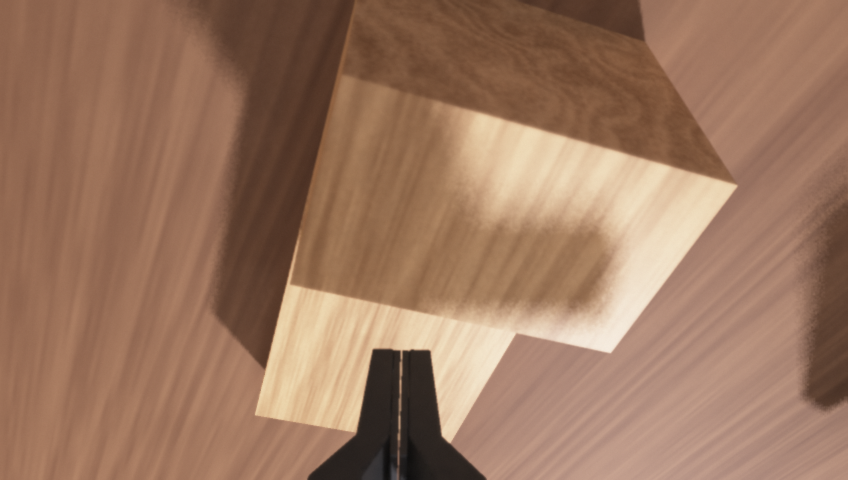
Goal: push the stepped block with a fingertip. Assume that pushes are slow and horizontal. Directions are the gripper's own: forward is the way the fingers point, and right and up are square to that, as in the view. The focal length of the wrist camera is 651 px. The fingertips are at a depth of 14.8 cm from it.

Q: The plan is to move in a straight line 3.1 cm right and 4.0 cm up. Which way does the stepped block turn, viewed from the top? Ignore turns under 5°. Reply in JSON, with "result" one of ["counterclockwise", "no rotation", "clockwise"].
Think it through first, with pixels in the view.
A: The push goes from (400, 377) to (566, 249).
In the view, it goes mostly right.
The center of mass is at (439, 233). Projected to the push's height, it's at (441, 280).
The push's line passes below the center of mass.
Pushing right, below the center of mass, turns it counterclockwise.
Answer: {"result": "counterclockwise"}

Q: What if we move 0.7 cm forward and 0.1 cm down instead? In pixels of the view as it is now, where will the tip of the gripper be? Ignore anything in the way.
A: (401, 354)

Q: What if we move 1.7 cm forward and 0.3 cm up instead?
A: (402, 311)

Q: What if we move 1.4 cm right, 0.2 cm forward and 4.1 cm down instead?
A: (451, 465)
